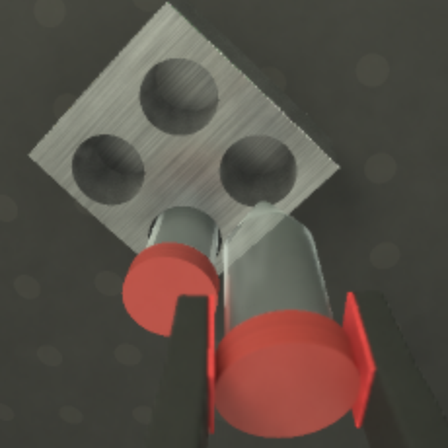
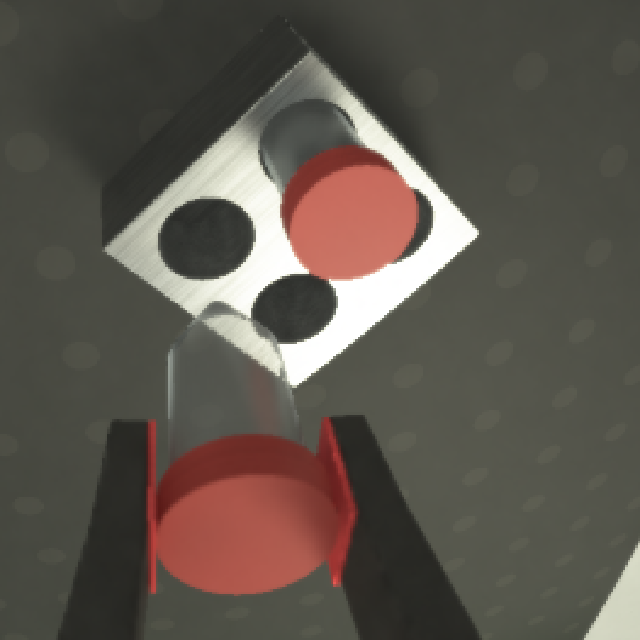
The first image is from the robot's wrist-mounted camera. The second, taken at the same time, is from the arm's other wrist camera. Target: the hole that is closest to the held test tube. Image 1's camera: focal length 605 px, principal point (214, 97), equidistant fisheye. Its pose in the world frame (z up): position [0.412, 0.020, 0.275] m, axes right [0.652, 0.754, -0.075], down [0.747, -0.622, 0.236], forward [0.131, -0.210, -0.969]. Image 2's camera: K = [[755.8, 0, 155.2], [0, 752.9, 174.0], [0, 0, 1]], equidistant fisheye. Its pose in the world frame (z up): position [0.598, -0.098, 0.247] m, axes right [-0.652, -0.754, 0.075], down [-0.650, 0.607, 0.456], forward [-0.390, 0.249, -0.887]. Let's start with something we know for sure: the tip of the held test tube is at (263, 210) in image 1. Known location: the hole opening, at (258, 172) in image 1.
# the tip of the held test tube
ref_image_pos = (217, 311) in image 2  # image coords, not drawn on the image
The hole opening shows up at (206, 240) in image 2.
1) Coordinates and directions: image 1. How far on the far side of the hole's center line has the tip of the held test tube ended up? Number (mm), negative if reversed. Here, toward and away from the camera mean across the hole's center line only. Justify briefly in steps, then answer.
Image 1: tip at (263, 210), hole at (258, 172)
Image 2: tip at (217, 311), hole at (206, 240)
Let g be the gap along the axis, d the offset away from image 1's camera, and s the offset to the right in image 1
s ≈ 2.0 mm
In image 1 it looks 13.5 mm out along the axis: 0.35 g + 0.94 d - 0.01 s = 13.5
In image 2 it looks 20.2 mm out along the axis: 0.55 g - 0.82 d - 0.18 s = 20.2
Solving: g = 37.8 mm, d = 0.3 mm
Answer: 0.3

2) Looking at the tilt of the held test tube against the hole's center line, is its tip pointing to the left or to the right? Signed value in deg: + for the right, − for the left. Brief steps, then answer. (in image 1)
Tip at (263, 210)
50 mm back along its center line: (275, 301)
If it were straight, that would be at (263, 284)
The difference has a component of 13.0 px to the right
At about 3.59 px/mm, that's 13.0 / 3.59 = 3.6 mm
Its rear end leans asin(3.6 / 50) = 4° that way, so its tip points to the left
Answer: -4

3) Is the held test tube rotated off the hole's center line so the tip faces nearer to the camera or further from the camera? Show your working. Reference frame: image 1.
If it were straight, the held test tube would be seen about 24° from end-on
It's seen about 32° from end-on
Its rear end leans 32 - 24 = 8° further from the camera, so its tip points nearer to the camera
Answer: Nearer

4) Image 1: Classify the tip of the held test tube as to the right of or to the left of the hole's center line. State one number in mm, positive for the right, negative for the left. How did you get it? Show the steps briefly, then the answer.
Tip at (263, 210), hole at (258, 172)
Gap along the axis ≈ 37.8 mm
Pushed straight in, it lands at (263, 172)
Its miss has a component of 5.0 px to the right
Scale that way ≈ 2.44 px/mm
Offset = 5.0 / 2.44 = 2.0 mm
Answer: 2.0
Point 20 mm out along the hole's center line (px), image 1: (258, 190)
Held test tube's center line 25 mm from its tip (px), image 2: (224, 361)
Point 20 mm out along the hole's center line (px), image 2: (215, 275)
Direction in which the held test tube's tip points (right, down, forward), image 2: [0.00, -0.35, 0.94]
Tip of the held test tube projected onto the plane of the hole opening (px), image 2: (200, 240)
